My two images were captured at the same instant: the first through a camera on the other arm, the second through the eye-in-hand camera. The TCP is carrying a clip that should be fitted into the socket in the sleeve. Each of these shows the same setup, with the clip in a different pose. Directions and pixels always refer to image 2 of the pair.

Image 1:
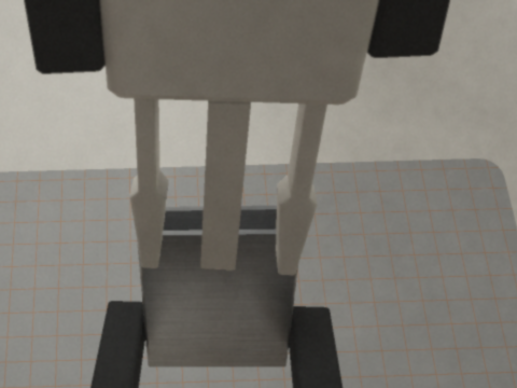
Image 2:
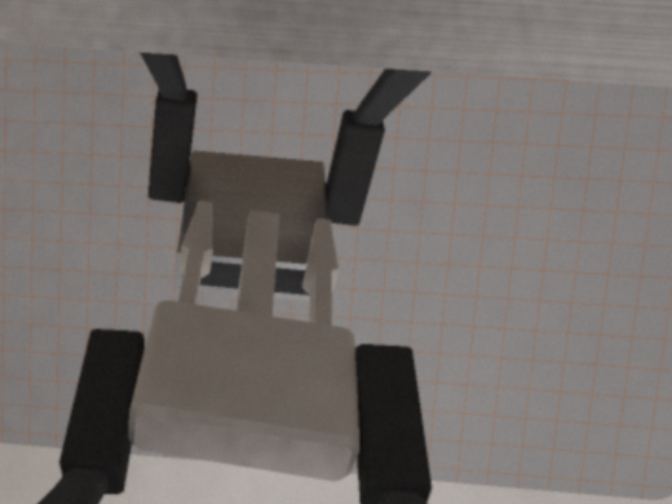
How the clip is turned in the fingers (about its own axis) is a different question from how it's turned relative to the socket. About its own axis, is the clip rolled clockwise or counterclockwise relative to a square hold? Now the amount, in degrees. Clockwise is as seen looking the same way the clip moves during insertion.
6° clockwise
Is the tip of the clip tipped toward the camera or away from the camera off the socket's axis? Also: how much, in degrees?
4° away
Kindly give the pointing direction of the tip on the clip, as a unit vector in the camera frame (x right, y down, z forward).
[0.13, -0.63, 0.76]

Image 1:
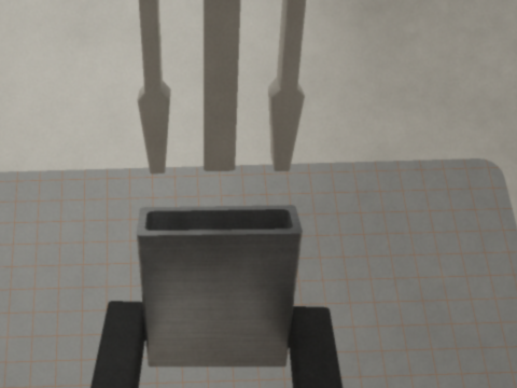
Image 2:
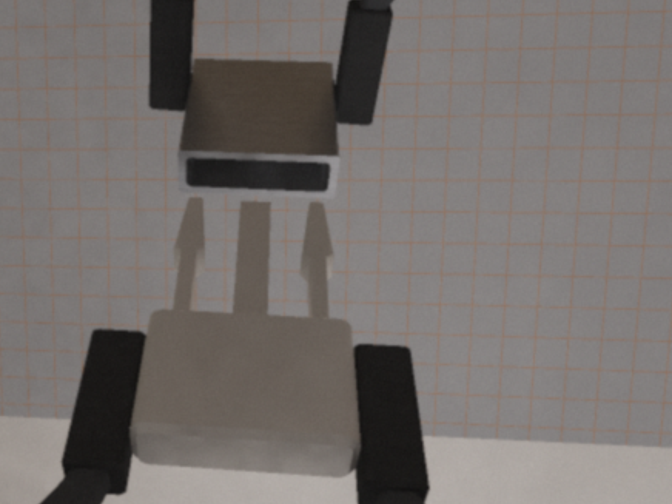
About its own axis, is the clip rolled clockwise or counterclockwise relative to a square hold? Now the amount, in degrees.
0°
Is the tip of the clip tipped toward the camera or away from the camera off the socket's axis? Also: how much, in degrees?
0°
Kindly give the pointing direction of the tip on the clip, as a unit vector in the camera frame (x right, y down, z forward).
[0.10, -0.69, 0.72]

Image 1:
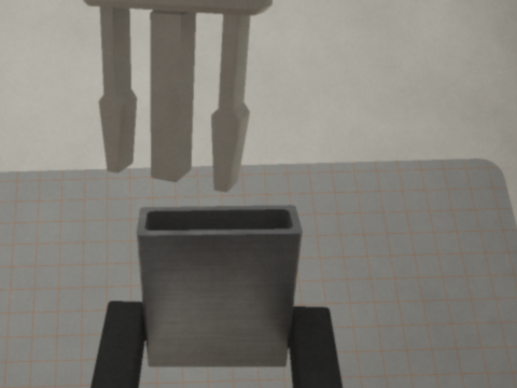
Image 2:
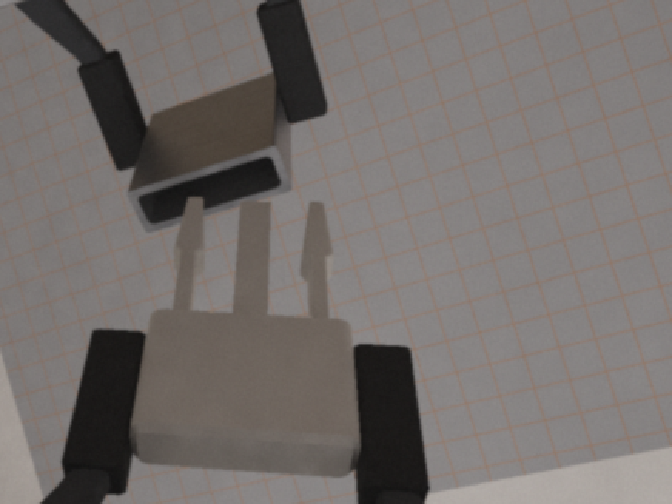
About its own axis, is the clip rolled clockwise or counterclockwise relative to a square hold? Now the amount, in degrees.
0°
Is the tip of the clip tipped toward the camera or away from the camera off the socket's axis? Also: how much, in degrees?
7° toward
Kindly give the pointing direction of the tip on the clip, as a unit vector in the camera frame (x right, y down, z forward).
[0.10, -0.69, 0.72]
